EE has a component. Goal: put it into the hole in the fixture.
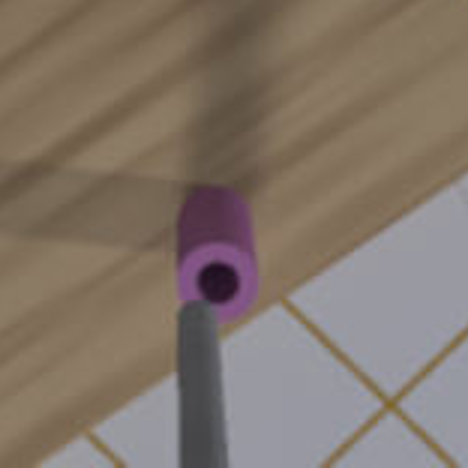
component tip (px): [197, 318]
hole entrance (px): [217, 283]
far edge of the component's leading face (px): [198, 338]
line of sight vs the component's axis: 24 deg
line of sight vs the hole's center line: 25 deg
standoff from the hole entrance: 21.4 mm
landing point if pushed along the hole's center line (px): [195, 229]
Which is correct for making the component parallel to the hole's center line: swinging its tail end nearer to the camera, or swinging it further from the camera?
further
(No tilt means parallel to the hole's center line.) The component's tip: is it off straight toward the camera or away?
Away, by 2°.
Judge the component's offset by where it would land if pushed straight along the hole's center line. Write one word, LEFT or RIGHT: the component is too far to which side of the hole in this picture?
LEFT
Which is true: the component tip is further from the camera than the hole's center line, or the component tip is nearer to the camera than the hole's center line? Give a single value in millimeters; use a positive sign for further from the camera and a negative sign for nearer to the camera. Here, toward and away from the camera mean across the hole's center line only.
-6.5
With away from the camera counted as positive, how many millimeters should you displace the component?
6.5 mm
